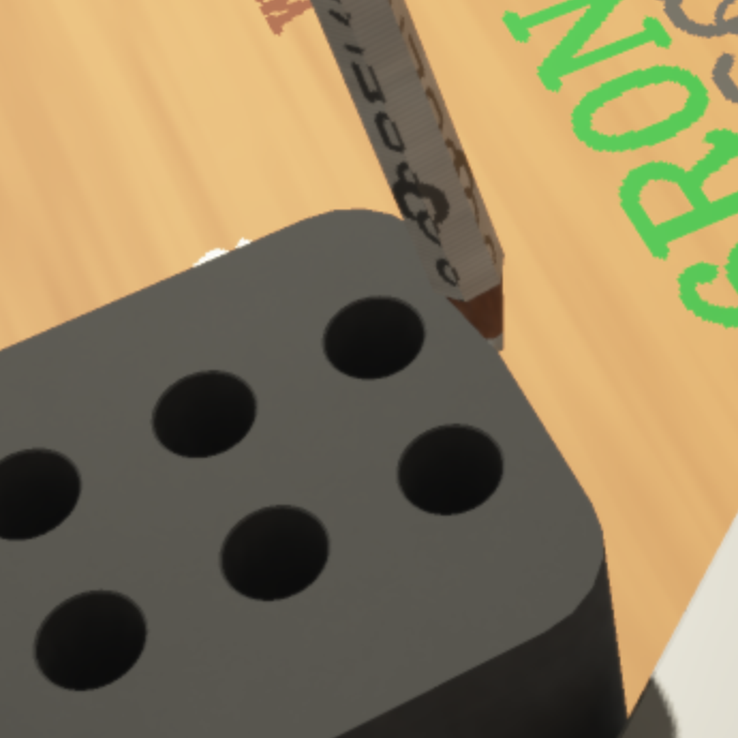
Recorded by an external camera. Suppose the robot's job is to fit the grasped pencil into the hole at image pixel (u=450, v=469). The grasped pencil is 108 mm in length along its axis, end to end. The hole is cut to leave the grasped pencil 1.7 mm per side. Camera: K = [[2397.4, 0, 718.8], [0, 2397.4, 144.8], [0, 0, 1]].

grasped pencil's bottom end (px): (500, 348)
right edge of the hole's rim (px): (502, 458)
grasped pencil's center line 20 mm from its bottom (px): (437, 196)
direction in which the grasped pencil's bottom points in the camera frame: [0.22, 0.73, 0.65]
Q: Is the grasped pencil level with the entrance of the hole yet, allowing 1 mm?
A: no
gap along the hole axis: 23.1 mm
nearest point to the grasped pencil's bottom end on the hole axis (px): (421, 333)
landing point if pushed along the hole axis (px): (524, 483)
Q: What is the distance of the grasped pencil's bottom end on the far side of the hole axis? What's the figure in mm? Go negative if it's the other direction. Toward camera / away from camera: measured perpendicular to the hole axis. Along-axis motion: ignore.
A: -3.6
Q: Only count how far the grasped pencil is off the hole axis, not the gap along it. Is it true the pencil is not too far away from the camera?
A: Yes
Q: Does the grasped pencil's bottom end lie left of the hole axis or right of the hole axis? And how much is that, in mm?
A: right, 6.9 mm
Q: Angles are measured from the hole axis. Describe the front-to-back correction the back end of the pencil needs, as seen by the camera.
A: Leaning toward the camera
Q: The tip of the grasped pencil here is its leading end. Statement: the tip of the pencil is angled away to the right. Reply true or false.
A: true
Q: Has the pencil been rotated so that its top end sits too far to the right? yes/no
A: no
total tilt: 13 degrees
